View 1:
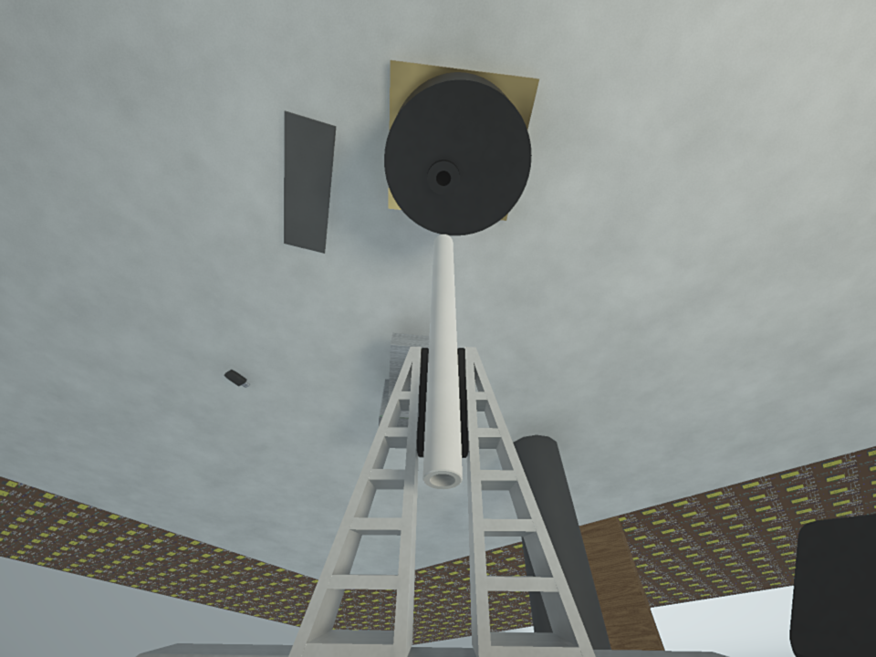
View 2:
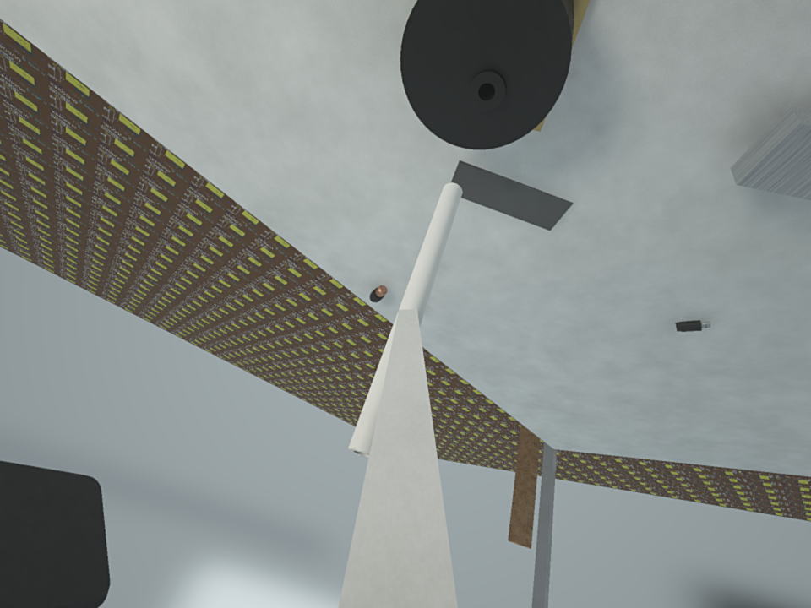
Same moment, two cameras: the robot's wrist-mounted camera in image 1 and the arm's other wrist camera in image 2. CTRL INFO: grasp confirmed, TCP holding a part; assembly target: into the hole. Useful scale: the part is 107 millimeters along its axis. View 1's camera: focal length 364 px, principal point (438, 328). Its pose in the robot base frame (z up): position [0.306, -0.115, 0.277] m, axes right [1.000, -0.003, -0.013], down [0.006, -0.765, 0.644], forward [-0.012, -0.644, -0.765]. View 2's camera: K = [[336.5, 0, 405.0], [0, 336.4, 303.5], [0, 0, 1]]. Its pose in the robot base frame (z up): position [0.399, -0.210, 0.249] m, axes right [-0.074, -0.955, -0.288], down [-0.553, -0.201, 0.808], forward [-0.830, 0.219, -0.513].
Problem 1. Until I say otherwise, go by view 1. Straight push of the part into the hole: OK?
Yes. It's lined up and straight, so push it straight in.
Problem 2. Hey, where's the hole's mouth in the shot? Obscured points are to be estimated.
(443, 178)
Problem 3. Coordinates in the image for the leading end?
(443, 243)
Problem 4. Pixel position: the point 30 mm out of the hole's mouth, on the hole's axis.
(443, 196)
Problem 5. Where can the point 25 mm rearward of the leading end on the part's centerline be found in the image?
(443, 273)
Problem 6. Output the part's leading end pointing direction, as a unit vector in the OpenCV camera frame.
[0.01, -0.64, 0.77]
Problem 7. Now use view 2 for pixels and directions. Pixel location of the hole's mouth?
(486, 92)
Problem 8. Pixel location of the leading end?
(452, 191)
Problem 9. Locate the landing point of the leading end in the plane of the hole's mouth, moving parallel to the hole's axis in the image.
(486, 92)
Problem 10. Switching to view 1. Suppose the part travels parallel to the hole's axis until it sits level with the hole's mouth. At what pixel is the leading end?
(443, 178)
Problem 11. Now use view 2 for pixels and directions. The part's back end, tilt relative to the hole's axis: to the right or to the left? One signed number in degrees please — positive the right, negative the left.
0
